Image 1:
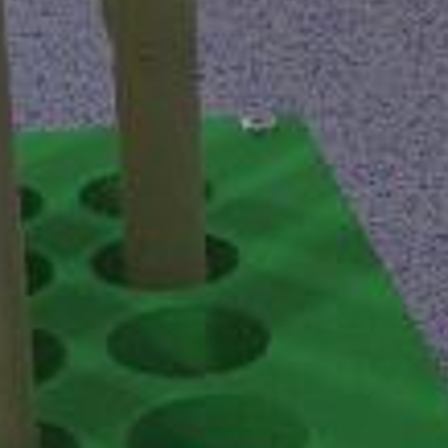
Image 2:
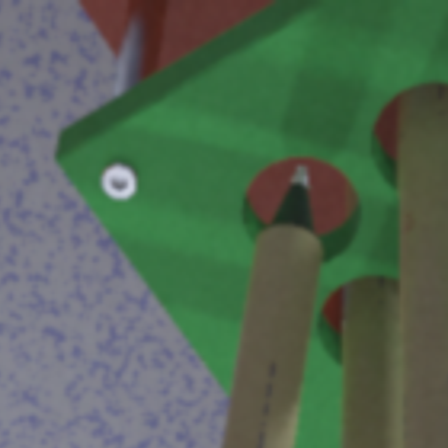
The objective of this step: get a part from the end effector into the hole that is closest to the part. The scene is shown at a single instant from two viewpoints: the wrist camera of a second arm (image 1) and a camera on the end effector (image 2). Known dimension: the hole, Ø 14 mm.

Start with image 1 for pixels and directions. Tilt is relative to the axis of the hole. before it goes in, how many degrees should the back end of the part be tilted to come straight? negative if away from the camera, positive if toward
+14°
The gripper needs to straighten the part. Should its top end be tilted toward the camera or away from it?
toward
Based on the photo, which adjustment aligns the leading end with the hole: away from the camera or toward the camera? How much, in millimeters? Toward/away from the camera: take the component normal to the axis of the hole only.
away, 2 mm
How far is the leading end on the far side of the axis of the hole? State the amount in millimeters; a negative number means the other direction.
-2
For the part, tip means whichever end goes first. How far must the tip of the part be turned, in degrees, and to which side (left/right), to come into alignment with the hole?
14 degrees, left
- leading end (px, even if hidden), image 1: (196, 197)
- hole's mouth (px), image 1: (146, 193)
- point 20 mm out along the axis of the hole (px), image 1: (136, 3)
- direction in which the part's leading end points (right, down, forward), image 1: [0.27, 0.95, 0.18]
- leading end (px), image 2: (301, 169)
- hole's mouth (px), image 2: (301, 213)
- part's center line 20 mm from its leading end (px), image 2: (278, 312)
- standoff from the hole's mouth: 0 mm
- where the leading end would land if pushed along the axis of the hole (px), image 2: (302, 167)
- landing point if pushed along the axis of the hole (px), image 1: (196, 199)
